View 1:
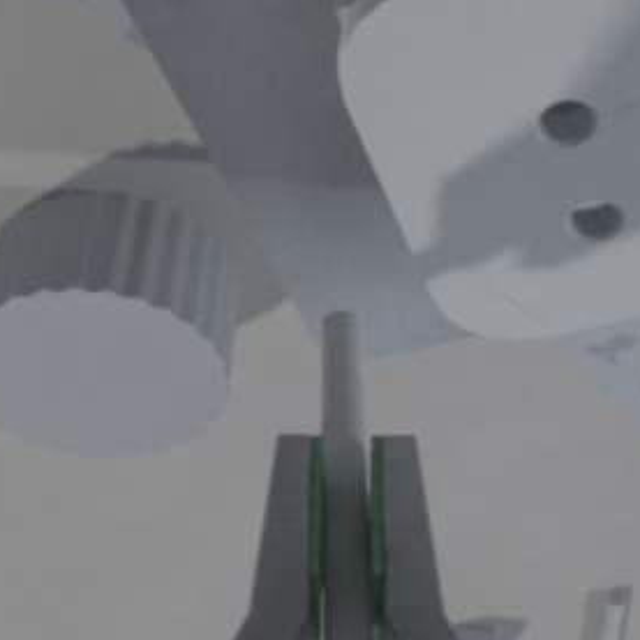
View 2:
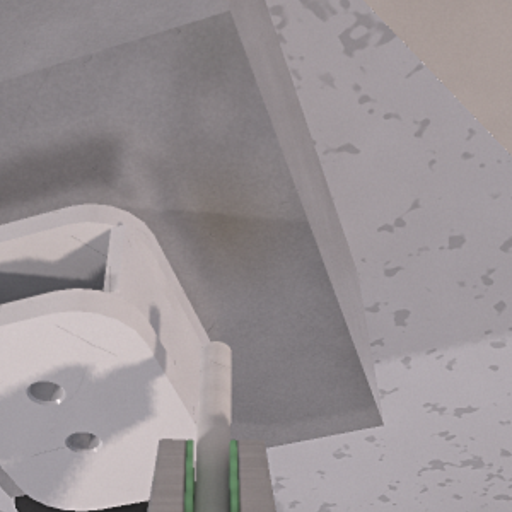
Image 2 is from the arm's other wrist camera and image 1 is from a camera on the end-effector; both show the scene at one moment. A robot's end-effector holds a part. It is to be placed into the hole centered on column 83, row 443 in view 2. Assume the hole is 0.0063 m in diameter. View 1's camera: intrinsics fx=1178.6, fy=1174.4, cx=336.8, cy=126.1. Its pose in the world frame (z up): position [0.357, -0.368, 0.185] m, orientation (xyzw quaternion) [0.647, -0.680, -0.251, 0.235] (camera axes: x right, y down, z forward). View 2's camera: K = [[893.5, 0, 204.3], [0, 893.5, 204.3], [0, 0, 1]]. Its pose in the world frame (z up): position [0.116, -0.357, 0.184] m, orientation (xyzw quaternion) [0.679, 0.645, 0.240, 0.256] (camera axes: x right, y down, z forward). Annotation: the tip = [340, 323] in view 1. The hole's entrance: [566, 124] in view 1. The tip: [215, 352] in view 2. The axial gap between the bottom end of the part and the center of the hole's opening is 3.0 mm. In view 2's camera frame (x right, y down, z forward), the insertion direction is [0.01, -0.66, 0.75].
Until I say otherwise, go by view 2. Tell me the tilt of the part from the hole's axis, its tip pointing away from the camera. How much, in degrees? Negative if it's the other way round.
2.4
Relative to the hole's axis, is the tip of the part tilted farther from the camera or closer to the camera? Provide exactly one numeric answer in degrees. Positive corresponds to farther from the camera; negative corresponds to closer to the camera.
2.4
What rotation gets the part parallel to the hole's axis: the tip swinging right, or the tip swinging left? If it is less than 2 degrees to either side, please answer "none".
none
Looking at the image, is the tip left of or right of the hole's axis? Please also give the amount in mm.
23 mm right
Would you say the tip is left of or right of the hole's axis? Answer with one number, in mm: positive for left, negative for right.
-23
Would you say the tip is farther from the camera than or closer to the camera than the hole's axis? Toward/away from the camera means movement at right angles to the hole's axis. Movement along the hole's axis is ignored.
closer
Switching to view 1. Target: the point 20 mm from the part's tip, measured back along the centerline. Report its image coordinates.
[344, 457]
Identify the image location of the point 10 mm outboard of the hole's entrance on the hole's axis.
[579, 182]
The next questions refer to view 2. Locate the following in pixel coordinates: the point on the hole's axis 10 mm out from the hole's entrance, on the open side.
[78, 488]
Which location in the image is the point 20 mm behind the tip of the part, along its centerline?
[213, 448]
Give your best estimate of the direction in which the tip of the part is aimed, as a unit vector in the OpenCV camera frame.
[0.03, -0.62, 0.78]
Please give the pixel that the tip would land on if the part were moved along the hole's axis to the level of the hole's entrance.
[215, 338]
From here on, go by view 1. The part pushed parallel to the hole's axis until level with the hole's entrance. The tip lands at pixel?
[341, 305]
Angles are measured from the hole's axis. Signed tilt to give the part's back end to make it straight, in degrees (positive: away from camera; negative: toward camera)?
-2.7°
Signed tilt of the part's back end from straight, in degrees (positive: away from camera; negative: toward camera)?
+2.7°
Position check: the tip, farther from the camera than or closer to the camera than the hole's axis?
farther
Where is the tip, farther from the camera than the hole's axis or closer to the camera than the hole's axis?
farther
